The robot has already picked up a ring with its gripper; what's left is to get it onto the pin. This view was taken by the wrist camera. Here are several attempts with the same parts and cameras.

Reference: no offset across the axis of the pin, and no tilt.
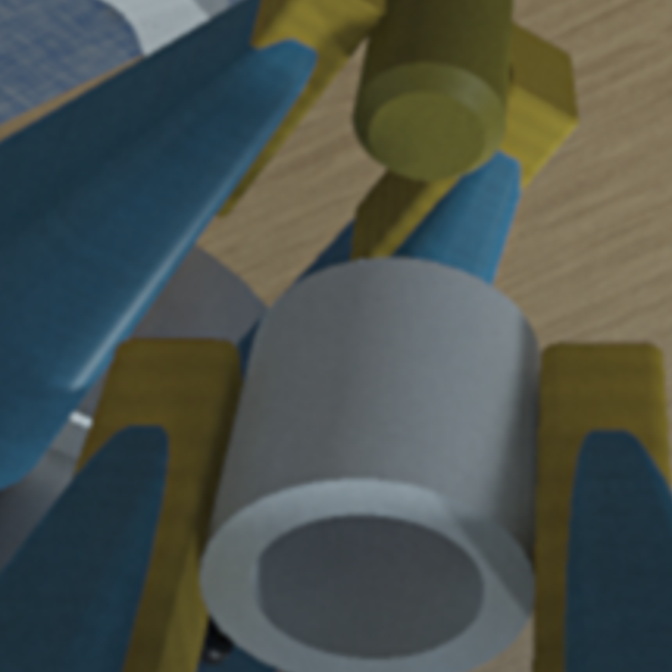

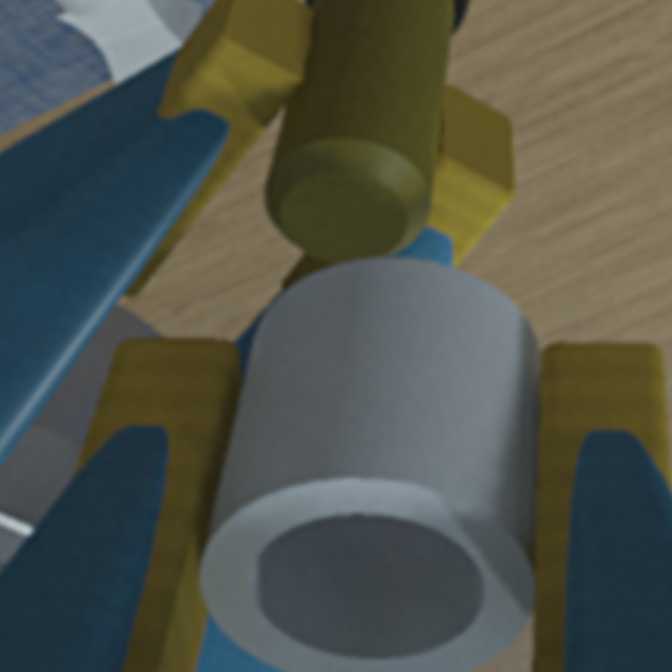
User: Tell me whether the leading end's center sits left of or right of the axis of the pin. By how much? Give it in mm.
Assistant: Right, 6.9 mm
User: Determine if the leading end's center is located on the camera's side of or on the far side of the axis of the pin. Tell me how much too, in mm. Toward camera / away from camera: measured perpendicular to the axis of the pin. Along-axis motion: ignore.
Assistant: Far side, 0.2 mm
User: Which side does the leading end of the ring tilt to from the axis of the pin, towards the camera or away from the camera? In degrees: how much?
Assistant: 0°
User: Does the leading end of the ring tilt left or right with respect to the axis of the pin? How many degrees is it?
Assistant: 0°
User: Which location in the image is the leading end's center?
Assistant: (398, 358)
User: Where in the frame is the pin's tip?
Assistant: (344, 218)

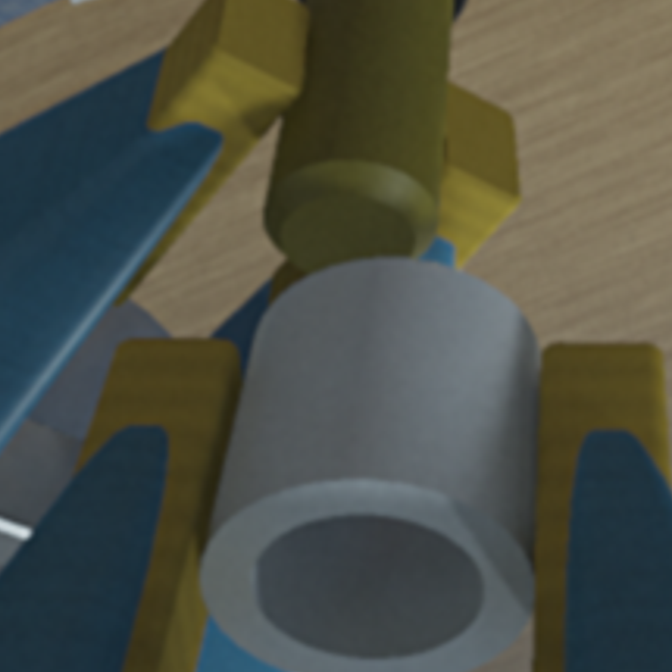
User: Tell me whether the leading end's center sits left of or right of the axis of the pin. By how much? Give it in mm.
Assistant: Right, 5.6 mm
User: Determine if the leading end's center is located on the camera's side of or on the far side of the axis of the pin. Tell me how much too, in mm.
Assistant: Far side, 3.5 mm
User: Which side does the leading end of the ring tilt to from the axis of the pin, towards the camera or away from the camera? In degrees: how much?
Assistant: Away, 4°
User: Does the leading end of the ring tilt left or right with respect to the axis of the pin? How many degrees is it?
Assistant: Right, 2°
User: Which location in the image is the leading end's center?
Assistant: (398, 358)
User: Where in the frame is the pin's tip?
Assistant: (348, 240)

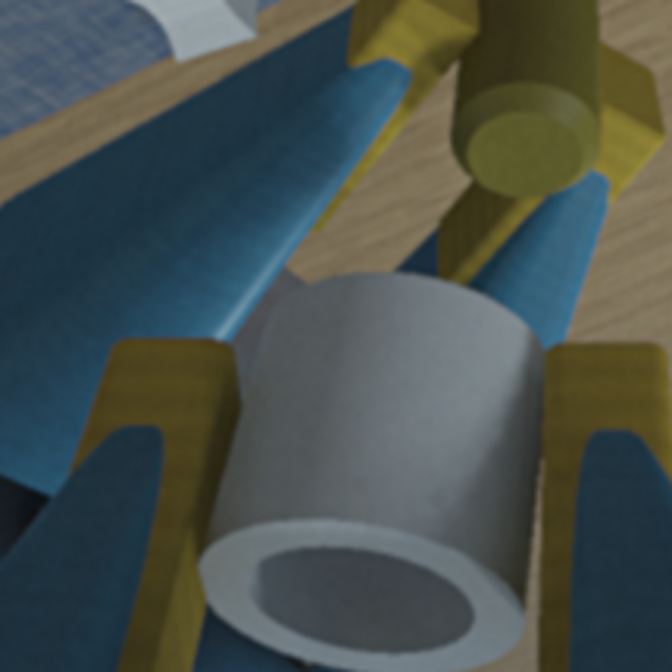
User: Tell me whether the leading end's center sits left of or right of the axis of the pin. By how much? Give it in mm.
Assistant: Left, 9.6 mm
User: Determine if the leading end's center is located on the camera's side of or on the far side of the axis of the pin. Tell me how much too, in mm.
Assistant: Camera's side, 3.2 mm
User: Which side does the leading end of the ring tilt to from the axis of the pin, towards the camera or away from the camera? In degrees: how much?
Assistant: Towards, 8°
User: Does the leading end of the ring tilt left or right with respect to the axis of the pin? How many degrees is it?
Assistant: Right, 4°
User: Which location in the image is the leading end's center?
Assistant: (407, 353)
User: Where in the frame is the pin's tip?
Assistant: (525, 155)

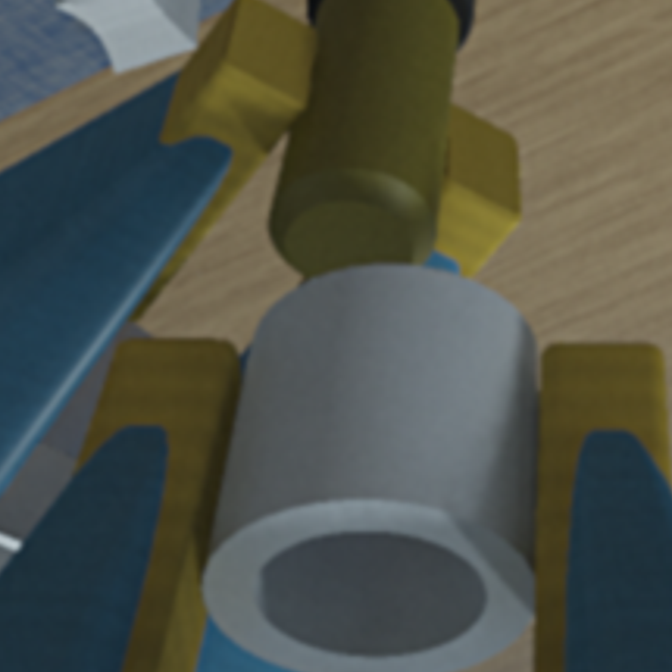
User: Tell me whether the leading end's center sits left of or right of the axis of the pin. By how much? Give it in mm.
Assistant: Right, 5.6 mm
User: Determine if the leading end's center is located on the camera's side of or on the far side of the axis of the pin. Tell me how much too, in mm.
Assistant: Camera's side, 1.0 mm
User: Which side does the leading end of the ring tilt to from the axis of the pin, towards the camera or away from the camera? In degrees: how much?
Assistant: Towards, 3°
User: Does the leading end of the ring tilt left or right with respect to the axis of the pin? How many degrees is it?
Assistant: Left, 1°
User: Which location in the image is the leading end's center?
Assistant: (396, 356)
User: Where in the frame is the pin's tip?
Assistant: (349, 248)

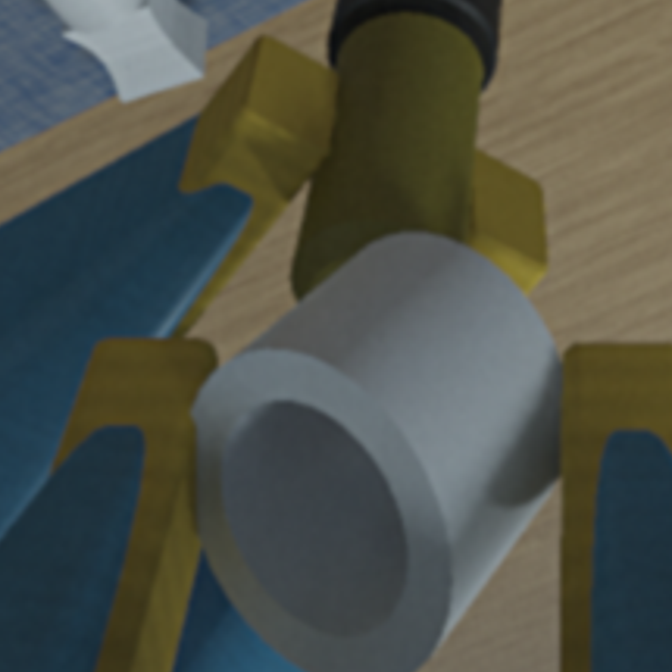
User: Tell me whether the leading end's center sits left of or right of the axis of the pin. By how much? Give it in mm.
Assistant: Right, 7.1 mm
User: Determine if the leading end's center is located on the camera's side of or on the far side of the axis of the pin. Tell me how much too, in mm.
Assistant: Camera's side, 1.2 mm
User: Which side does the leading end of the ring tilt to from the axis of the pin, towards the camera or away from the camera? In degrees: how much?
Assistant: Away, 16°
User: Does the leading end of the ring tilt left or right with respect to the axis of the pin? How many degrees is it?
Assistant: Right, 30°
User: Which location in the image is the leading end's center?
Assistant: (445, 374)
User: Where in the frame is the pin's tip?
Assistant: (373, 302)

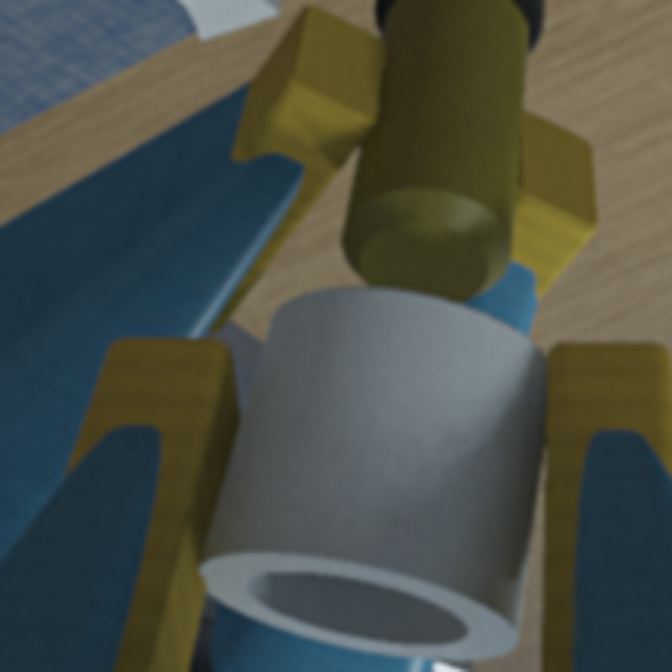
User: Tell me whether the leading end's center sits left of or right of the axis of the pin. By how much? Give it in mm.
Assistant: Right, 0.1 mm
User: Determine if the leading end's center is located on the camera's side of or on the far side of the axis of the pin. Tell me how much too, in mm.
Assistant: Camera's side, 1.7 mm
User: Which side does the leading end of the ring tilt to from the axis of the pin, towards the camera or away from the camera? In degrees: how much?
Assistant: Towards, 14°
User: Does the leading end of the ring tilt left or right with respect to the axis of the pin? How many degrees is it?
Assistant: Right, 4°
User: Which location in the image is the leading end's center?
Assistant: (412, 350)
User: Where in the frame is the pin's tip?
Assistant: (423, 267)

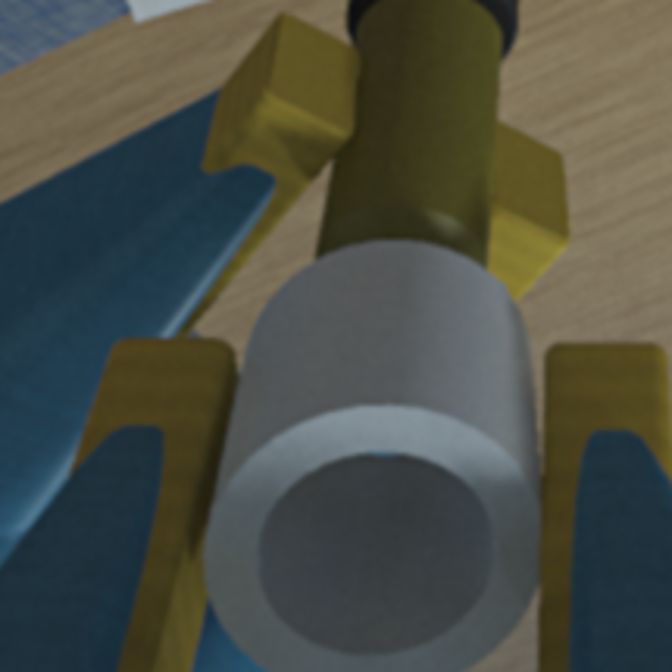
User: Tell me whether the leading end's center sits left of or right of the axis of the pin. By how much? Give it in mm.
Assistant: Right, 0.1 mm
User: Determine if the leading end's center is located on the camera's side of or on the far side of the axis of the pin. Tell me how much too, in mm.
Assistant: Far side, 0.2 mm
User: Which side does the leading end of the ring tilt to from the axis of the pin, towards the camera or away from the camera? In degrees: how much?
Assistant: Away, 18°
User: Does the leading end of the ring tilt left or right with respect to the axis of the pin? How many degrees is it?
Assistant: Left, 2°
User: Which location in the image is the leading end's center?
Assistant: (389, 367)
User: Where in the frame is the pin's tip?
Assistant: (398, 283)
